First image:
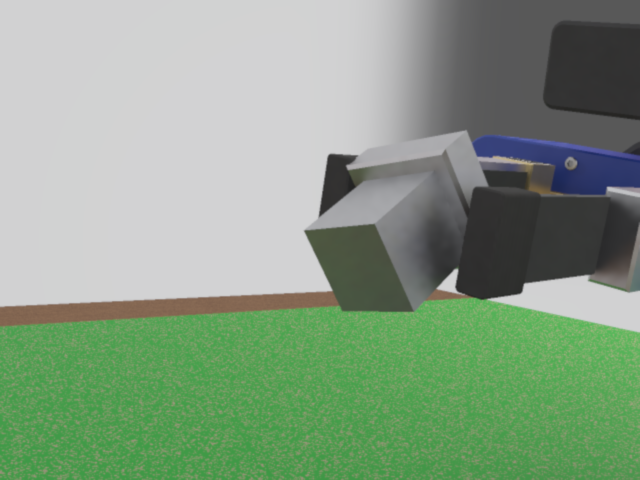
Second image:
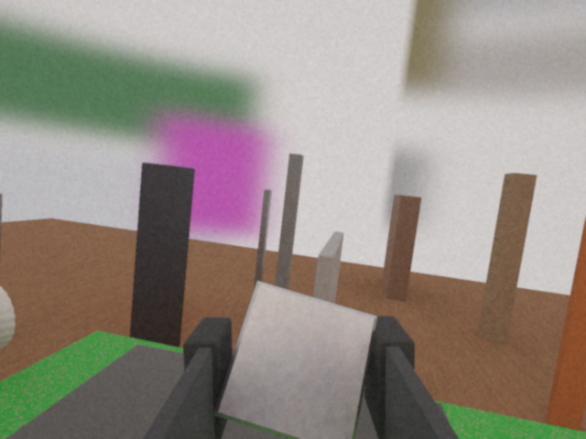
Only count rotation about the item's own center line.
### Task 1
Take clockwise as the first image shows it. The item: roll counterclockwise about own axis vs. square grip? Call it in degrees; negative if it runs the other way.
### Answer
+16.2

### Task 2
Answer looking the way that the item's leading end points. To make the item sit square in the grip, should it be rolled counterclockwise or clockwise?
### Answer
Counterclockwise

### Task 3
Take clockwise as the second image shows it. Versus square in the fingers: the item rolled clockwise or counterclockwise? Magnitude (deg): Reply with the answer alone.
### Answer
Clockwise, 16.2°

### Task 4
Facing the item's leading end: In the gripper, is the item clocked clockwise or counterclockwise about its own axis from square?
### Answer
Counterclockwise
